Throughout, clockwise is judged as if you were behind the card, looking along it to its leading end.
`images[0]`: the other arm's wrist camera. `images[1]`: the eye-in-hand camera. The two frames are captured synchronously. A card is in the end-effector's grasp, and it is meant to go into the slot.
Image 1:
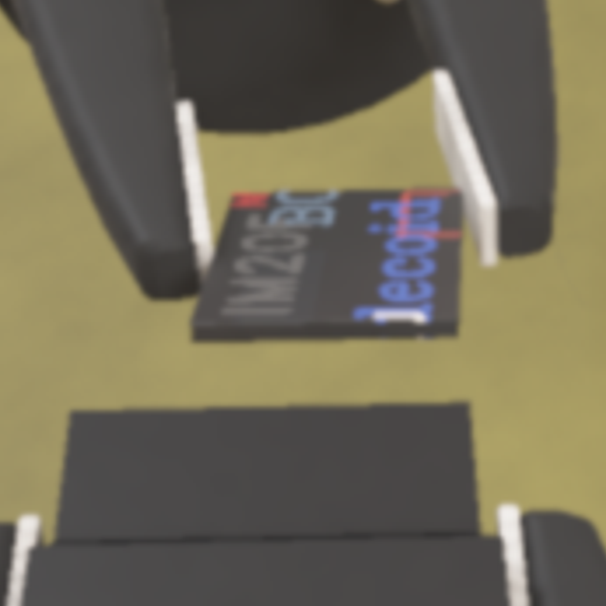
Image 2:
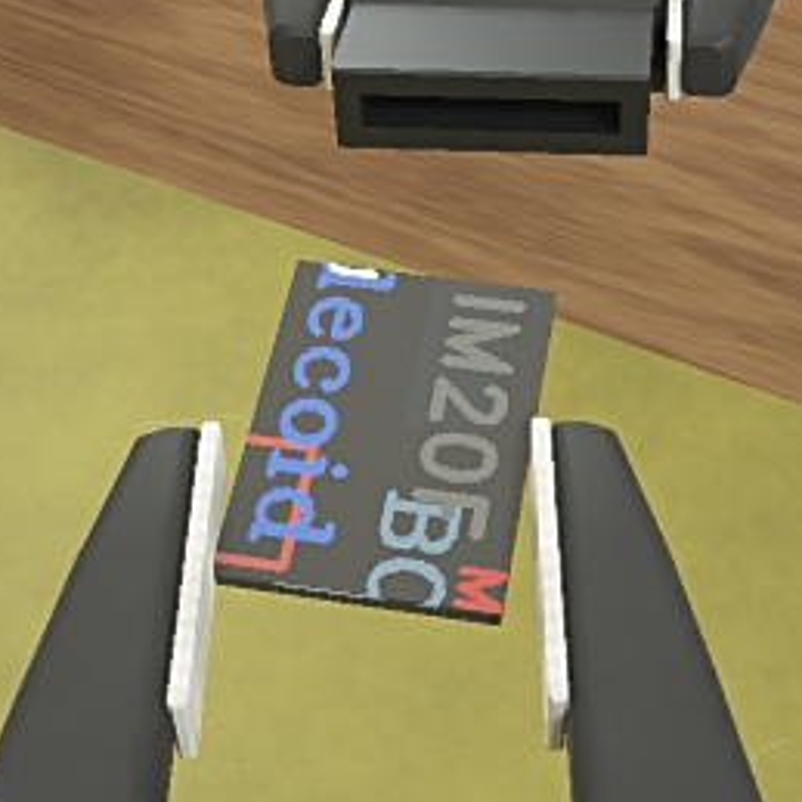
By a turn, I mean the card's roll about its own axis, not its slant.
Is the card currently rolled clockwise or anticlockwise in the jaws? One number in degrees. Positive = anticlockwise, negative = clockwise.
2
